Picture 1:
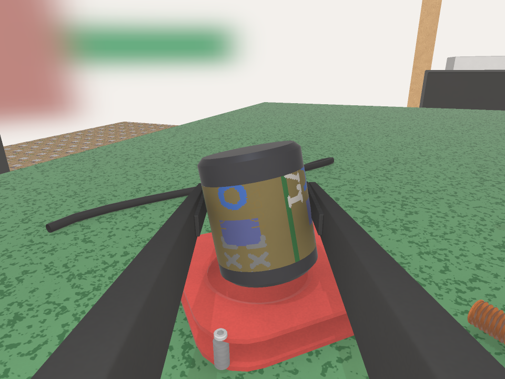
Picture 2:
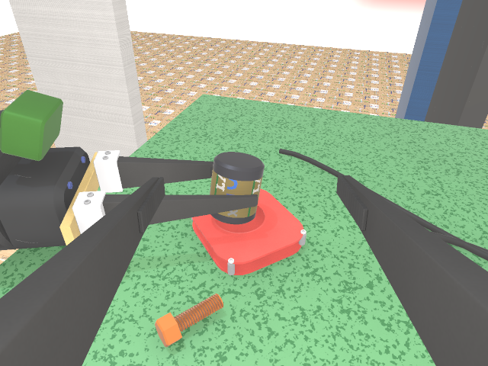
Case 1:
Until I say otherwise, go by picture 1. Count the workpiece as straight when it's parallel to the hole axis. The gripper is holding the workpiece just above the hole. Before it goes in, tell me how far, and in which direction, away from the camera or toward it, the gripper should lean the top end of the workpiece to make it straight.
8.9 degrees, toward the camera
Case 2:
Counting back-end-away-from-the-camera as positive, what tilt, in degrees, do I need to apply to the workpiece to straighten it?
-8.9 degrees
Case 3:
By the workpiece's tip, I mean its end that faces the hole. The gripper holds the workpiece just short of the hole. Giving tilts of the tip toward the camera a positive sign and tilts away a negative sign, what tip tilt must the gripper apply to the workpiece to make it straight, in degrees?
-8.9°
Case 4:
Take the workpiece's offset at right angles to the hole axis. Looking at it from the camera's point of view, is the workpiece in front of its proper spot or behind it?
front
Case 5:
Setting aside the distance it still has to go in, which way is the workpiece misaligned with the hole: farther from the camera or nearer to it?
Nearer
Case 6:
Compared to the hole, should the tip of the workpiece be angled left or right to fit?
Left.
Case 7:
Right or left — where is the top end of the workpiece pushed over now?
It is pushed over to the left.
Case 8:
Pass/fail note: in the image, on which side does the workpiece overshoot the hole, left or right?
Right
